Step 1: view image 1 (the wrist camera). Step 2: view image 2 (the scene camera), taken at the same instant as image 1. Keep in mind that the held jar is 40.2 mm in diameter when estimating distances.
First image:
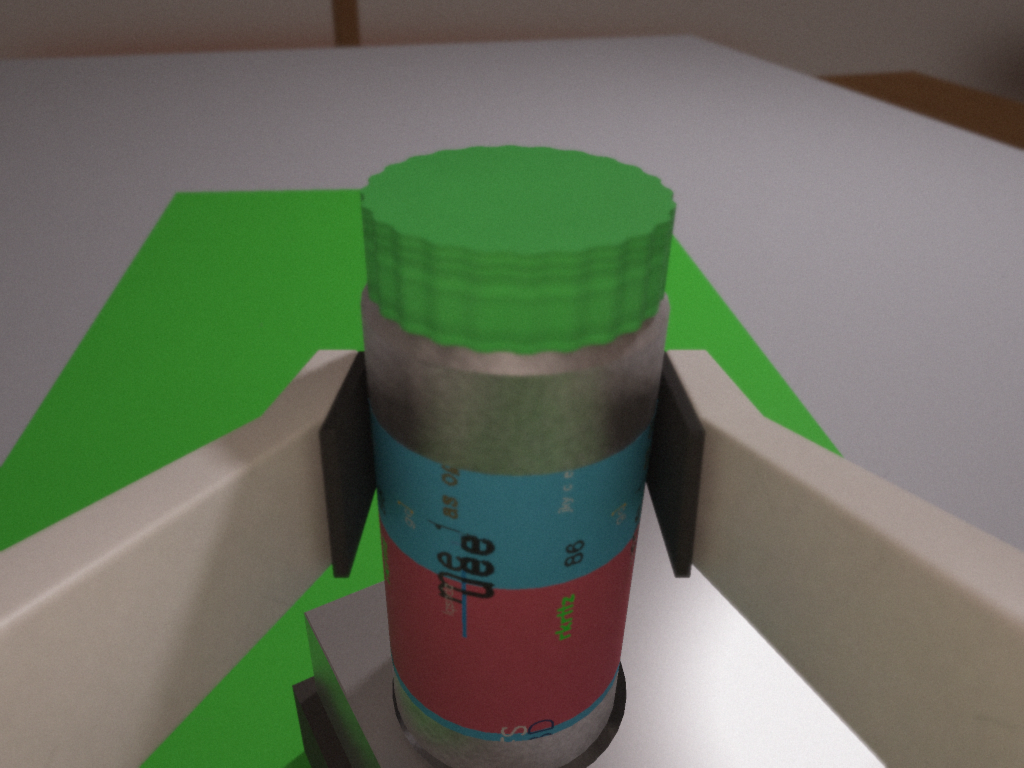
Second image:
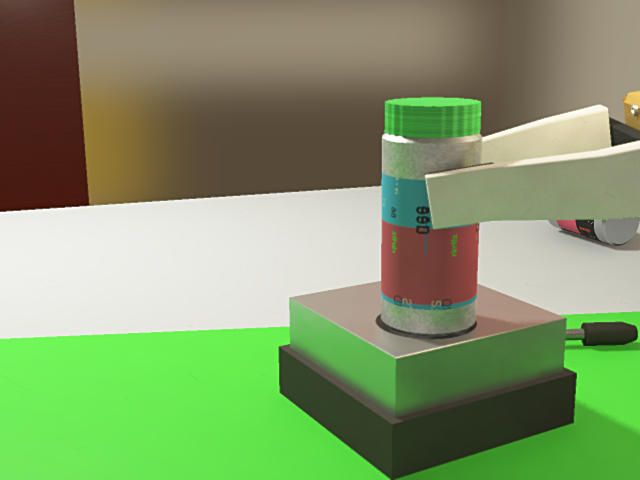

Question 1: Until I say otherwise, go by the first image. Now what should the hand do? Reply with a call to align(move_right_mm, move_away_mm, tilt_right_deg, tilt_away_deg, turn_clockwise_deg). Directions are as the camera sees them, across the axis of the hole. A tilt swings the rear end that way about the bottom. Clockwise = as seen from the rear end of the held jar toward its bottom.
align(0.8, 0.8, 0, 0, 0)
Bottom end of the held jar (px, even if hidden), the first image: (505, 681)
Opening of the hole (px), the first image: (509, 679)
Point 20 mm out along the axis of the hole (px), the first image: (512, 604)
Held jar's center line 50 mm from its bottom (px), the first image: (510, 468)
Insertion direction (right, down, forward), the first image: [-0.03, 0.84, 0.54]
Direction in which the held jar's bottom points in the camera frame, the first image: [-0.02, 0.84, 0.54]
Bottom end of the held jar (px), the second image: (427, 321)
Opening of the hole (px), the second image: (425, 321)
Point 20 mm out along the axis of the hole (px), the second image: (426, 276)
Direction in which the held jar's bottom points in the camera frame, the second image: [0.01, 0.97, 0.25]
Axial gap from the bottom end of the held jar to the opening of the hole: 0.2 mm
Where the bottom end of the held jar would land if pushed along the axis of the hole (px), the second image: (427, 322)
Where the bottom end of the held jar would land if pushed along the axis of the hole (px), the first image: (505, 682)
